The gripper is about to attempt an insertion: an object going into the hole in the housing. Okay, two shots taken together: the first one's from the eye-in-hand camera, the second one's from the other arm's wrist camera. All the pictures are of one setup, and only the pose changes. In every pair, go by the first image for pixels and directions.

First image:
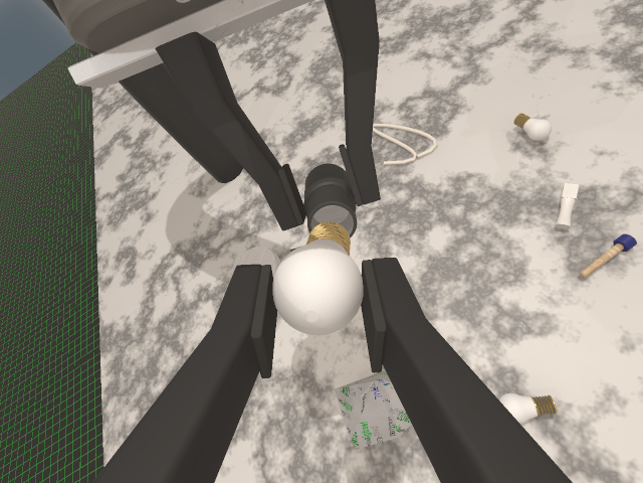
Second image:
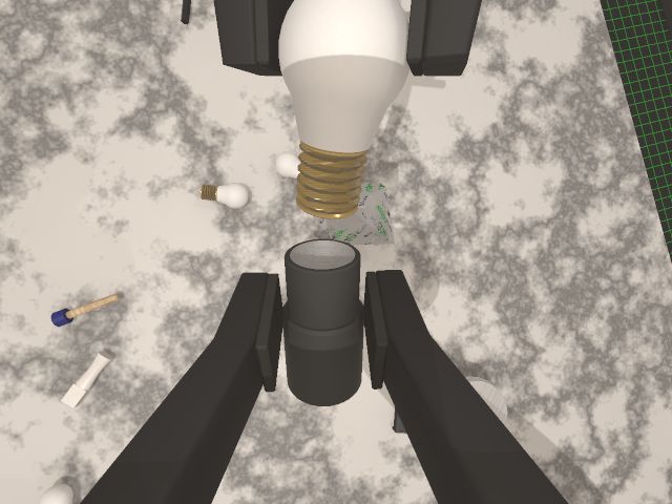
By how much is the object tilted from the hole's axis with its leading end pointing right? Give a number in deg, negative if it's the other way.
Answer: 8
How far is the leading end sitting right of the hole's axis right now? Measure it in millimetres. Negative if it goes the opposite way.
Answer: -1.4
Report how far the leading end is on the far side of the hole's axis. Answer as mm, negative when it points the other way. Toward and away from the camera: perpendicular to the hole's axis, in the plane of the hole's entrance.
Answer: -0.9
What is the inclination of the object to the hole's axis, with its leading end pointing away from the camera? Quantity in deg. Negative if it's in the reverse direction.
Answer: 6
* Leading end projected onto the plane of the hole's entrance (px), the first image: [328, 223]
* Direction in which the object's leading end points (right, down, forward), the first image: [0.13, -0.43, 0.90]
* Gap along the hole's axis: 12.3 mm

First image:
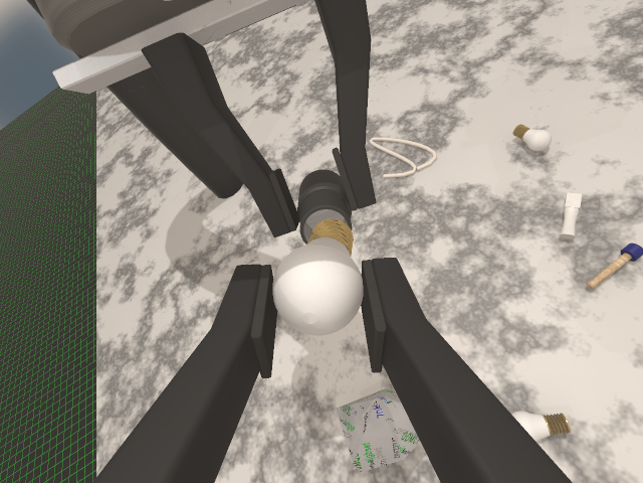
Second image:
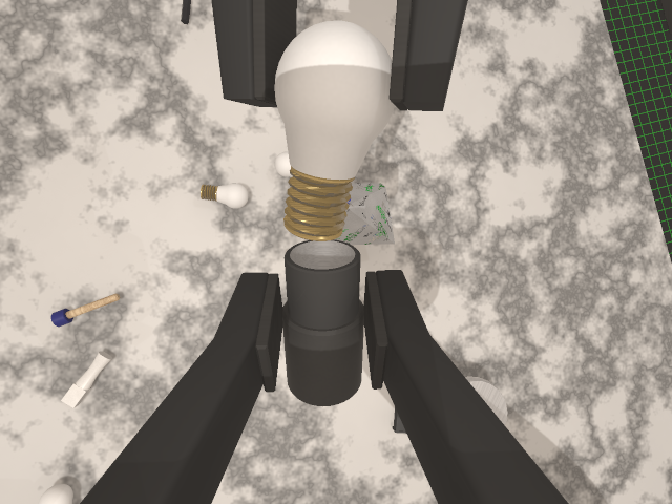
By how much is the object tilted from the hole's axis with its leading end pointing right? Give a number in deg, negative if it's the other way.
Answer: 10
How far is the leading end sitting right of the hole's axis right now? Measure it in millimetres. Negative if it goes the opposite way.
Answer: 2.0
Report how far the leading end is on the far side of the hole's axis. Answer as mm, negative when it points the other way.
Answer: -0.4
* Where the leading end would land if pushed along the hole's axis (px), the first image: [331, 228]
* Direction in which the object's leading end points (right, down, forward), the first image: [0.16, -0.47, 0.87]
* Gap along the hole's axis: 6.4 mm

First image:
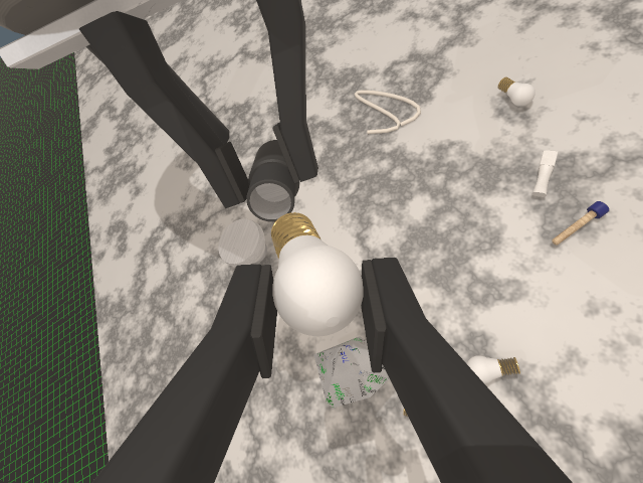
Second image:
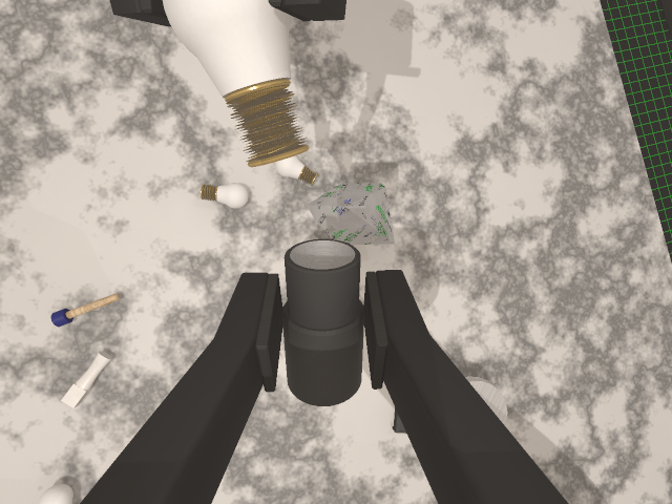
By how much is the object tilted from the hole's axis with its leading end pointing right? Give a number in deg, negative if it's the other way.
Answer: -16
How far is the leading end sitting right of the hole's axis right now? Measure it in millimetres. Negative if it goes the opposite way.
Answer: 8.4
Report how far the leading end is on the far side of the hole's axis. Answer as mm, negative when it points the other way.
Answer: -3.2
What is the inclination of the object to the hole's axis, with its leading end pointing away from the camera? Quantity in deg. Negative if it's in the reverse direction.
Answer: 3
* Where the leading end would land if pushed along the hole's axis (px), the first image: [294, 197]
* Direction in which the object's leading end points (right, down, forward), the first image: [-0.30, -0.54, 0.78]
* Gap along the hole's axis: 21.9 mm
